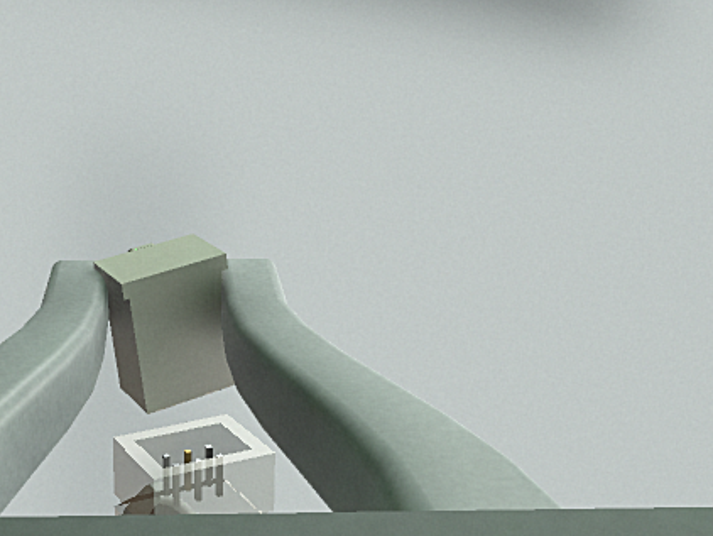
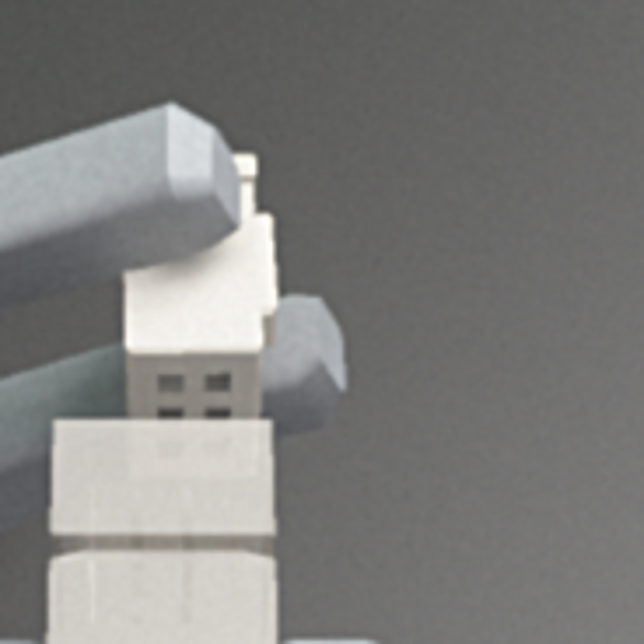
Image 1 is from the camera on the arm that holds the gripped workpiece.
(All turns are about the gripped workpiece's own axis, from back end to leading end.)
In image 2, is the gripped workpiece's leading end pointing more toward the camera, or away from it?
Toward

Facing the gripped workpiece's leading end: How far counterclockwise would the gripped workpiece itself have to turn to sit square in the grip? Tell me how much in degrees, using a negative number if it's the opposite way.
24
